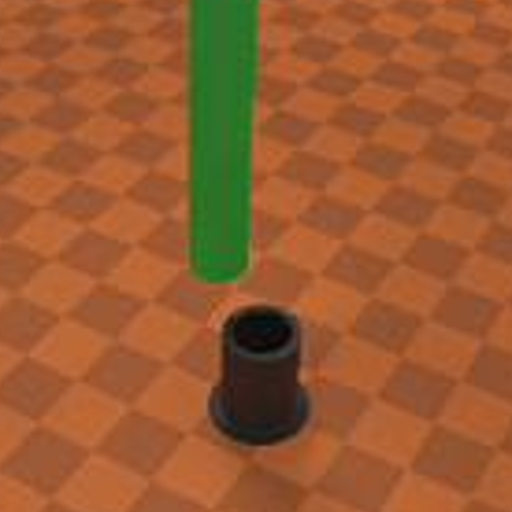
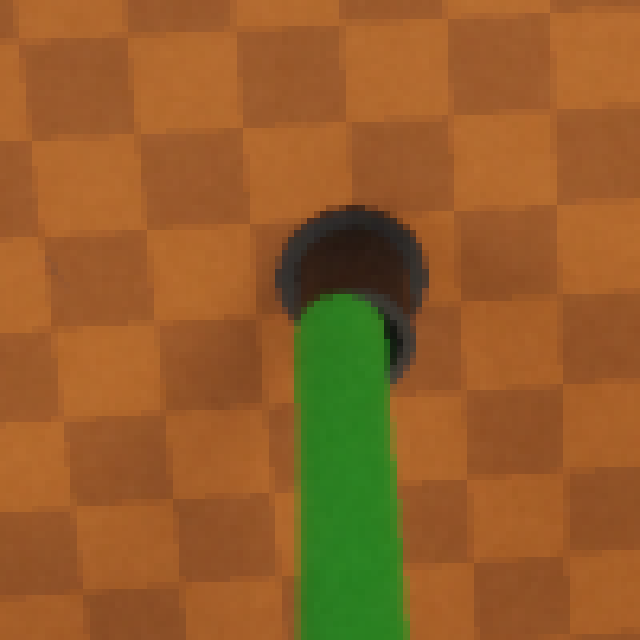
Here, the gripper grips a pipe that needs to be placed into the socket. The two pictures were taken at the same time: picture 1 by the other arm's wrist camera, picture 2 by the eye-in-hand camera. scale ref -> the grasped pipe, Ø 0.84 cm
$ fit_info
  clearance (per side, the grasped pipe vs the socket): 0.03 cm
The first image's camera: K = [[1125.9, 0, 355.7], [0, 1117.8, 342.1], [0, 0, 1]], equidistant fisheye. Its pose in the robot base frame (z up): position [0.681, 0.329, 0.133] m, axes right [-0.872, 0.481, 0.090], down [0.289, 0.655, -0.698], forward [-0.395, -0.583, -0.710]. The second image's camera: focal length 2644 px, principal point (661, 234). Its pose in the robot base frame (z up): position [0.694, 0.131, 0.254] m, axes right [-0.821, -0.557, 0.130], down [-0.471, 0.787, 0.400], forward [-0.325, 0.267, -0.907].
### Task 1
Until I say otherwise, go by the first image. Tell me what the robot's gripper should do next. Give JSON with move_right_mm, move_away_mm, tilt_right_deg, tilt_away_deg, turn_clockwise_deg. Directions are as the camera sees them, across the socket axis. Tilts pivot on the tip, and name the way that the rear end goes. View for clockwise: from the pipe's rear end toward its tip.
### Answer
{"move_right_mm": 6.4, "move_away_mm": -2.0, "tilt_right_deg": 0, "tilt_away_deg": 0, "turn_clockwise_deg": 0}
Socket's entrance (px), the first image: (262, 331)
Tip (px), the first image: (218, 263)
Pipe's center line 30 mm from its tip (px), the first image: (221, 82)
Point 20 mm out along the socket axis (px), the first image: (266, 226)
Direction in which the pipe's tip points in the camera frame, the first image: [-0.09, 0.70, 0.71]
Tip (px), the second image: (340, 335)
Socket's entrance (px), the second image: (356, 344)
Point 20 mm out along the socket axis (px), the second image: (361, 439)
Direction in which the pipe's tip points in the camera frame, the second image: [-0.13, -0.40, 0.91]
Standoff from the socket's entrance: 11.3 mm
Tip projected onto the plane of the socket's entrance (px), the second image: (337, 285)
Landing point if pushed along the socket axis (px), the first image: (218, 321)
